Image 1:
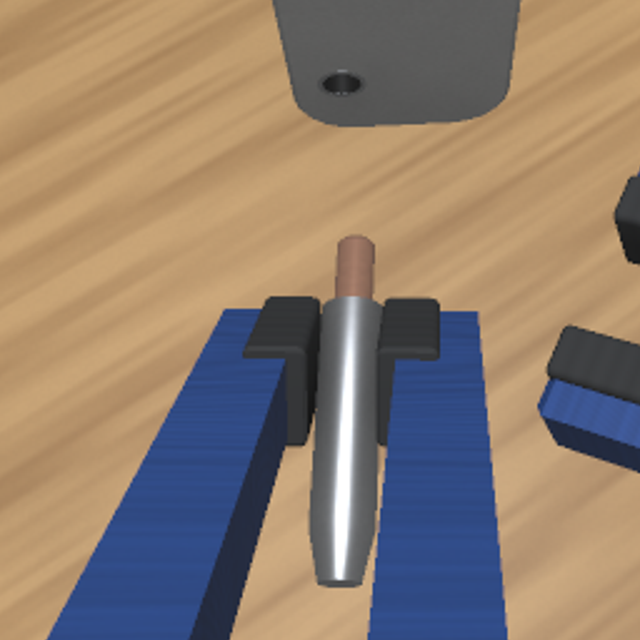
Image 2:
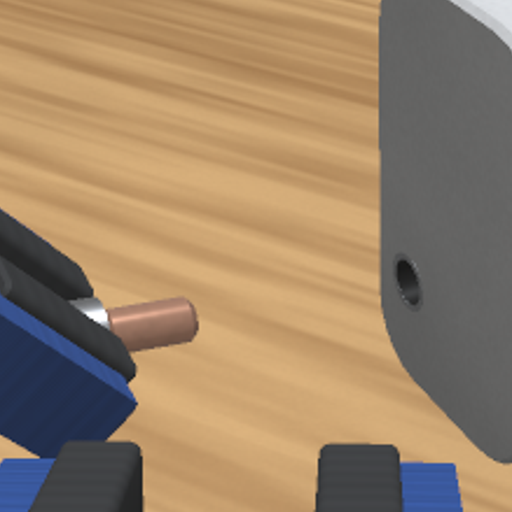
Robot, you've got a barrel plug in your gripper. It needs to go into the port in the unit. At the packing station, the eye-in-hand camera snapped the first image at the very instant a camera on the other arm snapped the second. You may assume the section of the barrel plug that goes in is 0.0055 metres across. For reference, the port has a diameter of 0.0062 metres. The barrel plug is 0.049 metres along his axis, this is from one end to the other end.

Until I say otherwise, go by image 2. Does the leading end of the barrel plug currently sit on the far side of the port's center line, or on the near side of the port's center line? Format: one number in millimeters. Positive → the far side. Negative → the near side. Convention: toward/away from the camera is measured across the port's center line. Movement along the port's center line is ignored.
-4.6

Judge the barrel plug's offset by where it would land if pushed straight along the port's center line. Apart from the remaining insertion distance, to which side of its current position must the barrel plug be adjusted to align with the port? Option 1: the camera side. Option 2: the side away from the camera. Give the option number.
2

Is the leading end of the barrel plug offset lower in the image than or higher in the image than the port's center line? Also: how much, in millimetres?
Higher, 3.4 mm

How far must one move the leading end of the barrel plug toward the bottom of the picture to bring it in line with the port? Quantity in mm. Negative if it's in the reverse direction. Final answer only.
3.4

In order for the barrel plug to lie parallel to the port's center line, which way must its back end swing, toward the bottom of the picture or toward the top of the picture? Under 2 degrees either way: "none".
Down

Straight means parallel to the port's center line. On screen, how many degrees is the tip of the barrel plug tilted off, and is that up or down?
6.4°, down

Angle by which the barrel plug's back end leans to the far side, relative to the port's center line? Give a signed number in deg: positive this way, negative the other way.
0.3
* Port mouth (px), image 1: (342, 84)
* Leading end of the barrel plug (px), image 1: (356, 241)
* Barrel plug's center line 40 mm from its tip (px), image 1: (343, 512)
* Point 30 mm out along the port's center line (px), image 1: (347, 255)
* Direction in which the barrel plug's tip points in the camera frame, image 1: [0.00, -0.89, 0.46]
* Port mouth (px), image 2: (408, 282)
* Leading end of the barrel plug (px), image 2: (193, 318)
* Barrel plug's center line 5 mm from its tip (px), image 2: (152, 325)
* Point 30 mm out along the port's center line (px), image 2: (190, 348)
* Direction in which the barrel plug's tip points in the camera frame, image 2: [0.91, -0.18, 0.38]
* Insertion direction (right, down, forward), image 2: [0.88, -0.29, 0.38]
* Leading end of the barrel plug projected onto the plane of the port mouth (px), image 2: (414, 252)
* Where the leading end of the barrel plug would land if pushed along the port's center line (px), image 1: (350, 65)

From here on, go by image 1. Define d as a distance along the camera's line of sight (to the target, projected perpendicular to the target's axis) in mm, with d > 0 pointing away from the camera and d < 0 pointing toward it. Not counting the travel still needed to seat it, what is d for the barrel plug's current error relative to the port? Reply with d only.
-5.6

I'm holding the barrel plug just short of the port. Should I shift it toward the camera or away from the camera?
I should shift it away from the camera.

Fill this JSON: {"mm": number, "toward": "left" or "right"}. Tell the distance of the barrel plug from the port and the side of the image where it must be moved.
{"mm": 1.4, "toward": "left"}

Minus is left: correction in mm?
-1.4 mm
